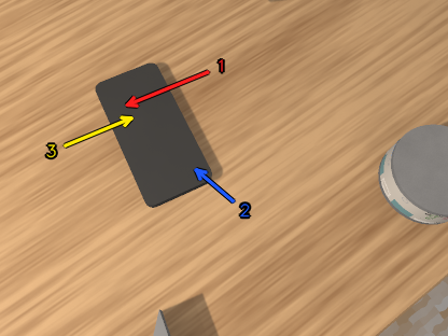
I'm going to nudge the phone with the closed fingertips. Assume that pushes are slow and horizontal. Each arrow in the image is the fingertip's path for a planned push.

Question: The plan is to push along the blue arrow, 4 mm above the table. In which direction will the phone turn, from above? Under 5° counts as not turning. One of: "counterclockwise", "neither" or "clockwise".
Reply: neither
